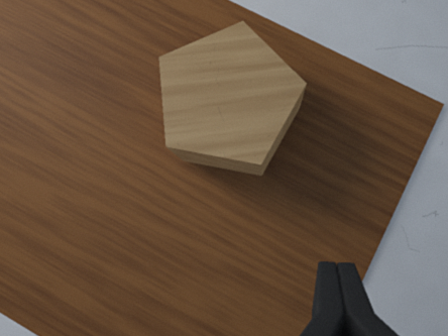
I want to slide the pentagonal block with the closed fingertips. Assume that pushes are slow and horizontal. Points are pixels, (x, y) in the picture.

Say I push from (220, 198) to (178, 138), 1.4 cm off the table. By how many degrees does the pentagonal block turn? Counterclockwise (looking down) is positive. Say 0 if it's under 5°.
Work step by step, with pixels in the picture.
In the picture, it goes mostly up.
The center of mass is at (230, 105).
The push's line passes left of the center of mass.
Pushing up, left of the center of mass, turns it clockwise.
Answer: -26
